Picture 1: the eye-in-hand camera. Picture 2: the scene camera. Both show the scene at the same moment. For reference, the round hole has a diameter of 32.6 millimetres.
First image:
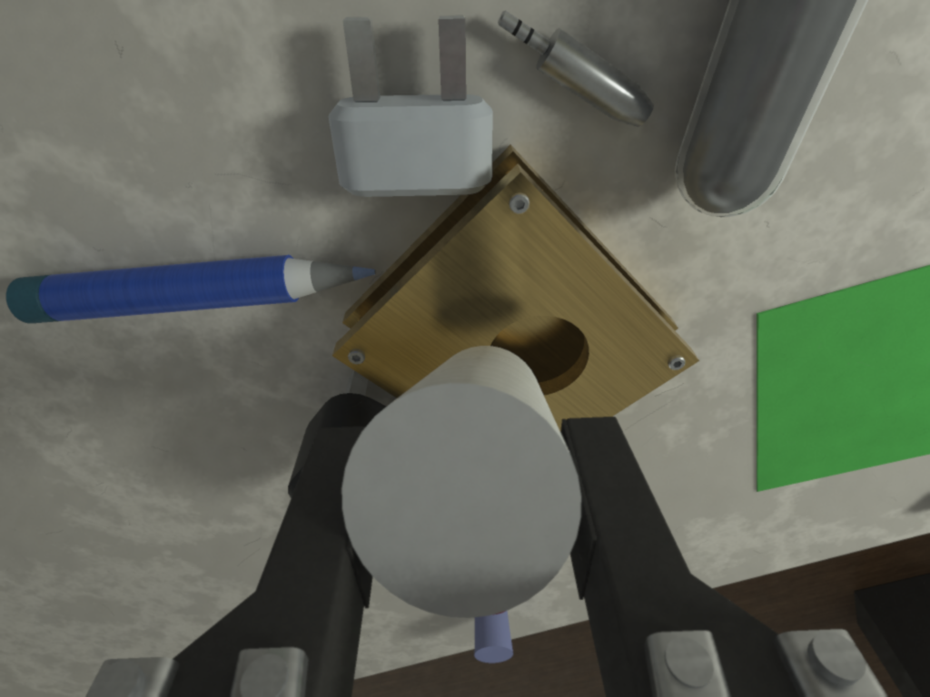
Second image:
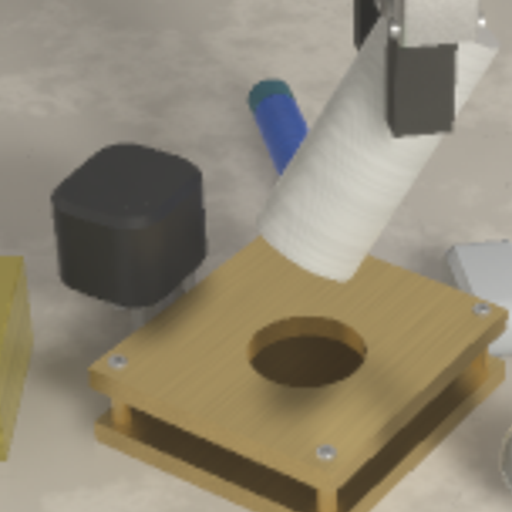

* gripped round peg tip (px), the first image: (485, 400)
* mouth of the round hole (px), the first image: (537, 358)
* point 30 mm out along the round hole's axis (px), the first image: (553, 427)
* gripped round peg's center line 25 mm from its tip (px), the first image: (480, 419)
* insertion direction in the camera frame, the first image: [-0.03, -0.60, 0.80]
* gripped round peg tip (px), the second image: (304, 246)
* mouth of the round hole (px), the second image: (306, 351)
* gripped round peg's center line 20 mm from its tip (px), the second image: (341, 187)
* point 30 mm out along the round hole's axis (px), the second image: (304, 260)
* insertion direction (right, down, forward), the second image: [-0.06, 0.78, 0.62]
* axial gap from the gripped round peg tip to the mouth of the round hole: 22.0 mm
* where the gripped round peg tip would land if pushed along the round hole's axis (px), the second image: (305, 311)
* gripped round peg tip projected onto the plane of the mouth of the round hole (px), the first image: (481, 352)
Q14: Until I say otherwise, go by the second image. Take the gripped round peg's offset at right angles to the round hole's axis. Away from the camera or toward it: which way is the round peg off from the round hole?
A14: away
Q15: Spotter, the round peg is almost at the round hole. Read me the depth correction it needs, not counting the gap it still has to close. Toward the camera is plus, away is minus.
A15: +18.3 mm
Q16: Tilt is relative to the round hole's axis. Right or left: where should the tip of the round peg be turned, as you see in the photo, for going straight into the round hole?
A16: right
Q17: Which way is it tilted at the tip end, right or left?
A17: left
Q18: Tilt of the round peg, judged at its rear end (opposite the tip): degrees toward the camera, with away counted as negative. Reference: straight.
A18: -12°
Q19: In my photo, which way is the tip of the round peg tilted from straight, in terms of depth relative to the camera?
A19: Toward the camera
